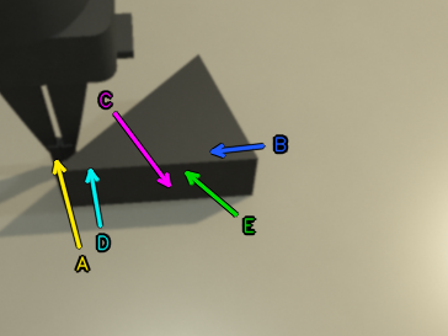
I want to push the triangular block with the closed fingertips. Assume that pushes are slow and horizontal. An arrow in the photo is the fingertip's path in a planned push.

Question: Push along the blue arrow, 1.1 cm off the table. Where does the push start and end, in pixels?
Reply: From [262, 146] to [213, 151]

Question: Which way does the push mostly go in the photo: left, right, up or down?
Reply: left

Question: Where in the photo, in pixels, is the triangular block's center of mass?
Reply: [172, 146]

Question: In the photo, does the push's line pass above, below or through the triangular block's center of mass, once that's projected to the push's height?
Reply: Through it

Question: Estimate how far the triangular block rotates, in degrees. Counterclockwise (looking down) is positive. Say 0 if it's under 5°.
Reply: 0
